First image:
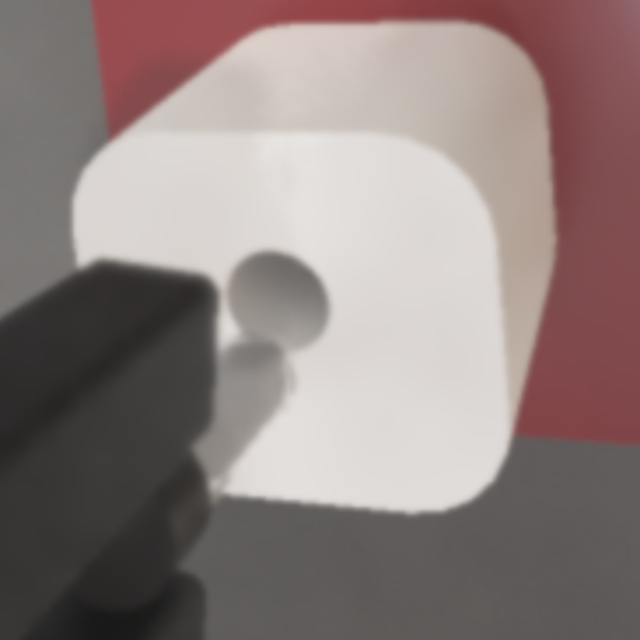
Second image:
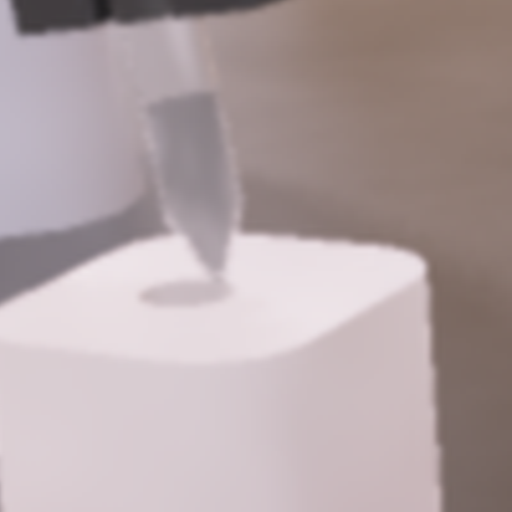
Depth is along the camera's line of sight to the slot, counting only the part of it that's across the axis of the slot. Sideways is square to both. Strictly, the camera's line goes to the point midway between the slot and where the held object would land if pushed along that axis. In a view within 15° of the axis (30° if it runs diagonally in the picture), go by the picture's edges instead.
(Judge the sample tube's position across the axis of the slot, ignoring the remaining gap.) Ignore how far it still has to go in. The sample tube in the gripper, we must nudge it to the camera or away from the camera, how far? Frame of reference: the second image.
Away from the camera, 2.0 mm.

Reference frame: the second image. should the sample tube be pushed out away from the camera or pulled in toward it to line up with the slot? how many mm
pushed out away from the camera, 2.0 mm

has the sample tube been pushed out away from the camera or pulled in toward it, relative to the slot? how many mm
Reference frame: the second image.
pulled in toward the camera, 2.0 mm

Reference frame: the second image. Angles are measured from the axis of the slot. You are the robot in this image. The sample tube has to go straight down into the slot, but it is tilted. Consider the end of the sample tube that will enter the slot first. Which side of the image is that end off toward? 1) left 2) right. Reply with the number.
2

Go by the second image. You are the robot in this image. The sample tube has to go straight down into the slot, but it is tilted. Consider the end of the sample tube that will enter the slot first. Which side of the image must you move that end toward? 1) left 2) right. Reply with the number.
1

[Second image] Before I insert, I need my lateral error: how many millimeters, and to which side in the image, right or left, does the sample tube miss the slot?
3.7 mm, right

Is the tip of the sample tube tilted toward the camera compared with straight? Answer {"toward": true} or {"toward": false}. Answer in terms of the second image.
{"toward": true}

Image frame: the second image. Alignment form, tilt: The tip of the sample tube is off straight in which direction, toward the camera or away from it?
The tip is off straight by 4.8° toward the camera.

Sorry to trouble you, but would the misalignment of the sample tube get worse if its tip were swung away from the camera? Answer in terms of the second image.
No
